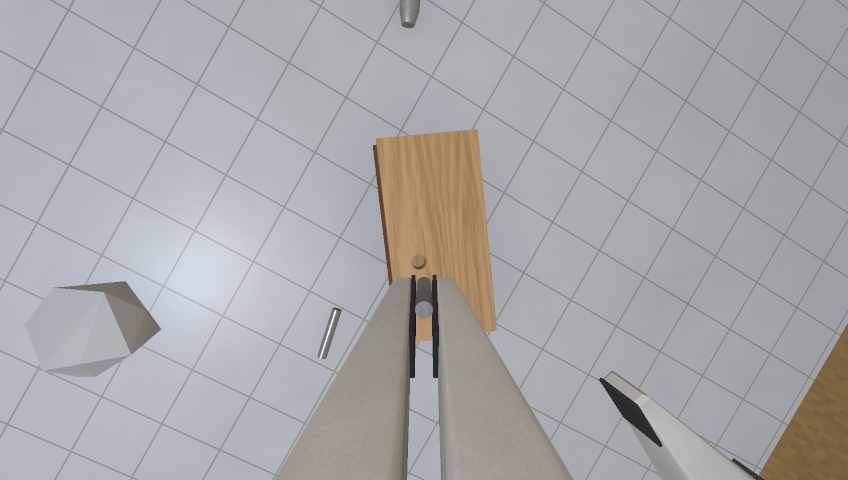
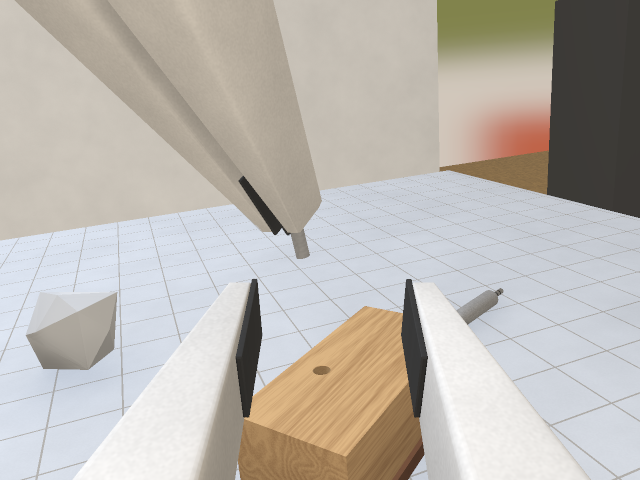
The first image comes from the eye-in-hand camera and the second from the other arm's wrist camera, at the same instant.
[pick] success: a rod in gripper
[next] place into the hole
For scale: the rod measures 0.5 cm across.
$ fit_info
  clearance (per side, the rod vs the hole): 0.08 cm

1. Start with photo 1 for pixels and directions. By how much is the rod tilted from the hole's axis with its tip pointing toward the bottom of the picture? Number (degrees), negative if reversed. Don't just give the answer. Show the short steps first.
Tip at [424, 283]
20 mm back along its center line: [424, 301]
If it were straight, that would be at [431, 296]
The difference has a component of 5.3 px toward the bottom of the picture
At about 3.3 px/mm, that's 5.3 / 3.3 = 1.6 mm
Its tail end leans asin(1.6 / 20) = 5° that way, so its tip points toward the top of the picture
Answer: -5
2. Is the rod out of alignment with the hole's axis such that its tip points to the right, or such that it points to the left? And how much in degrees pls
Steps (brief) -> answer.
Tip at [424, 283]
20 mm back along its center line: [424, 301]
If it were straight, that would be at [431, 296]
The difference has a component of 7.2 px to the left
At about 3.32 px/mm, that's 7.2 / 3.32 = 2.2 mm
Its tail end leans asin(2.2 / 20) = 6° that way, so its tip points to the right
Answer: right, 6 deg
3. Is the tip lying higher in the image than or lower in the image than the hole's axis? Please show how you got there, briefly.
Tip at [424, 283], hole at [419, 262]
Gap along the axis ≈ 46.8 mm
Pushed straight in, it lands at [412, 265]
Its miss has a component of 2.8 px toward the bottom of the picture
Scale that way ≈ 2.14 px/mm
Offset = 2.8 / 2.14 = 1.3 mm
Answer: lower
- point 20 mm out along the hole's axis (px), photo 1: [423, 268]
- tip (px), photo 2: [303, 256]
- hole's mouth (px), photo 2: [321, 369]
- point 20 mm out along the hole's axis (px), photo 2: [317, 323]
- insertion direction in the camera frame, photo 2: [0.07, 0.95, 0.29]
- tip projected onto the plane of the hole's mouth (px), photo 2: [313, 369]
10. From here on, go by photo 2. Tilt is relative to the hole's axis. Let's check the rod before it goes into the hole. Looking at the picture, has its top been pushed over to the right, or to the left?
Left
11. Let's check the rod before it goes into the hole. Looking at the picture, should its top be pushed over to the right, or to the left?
Right
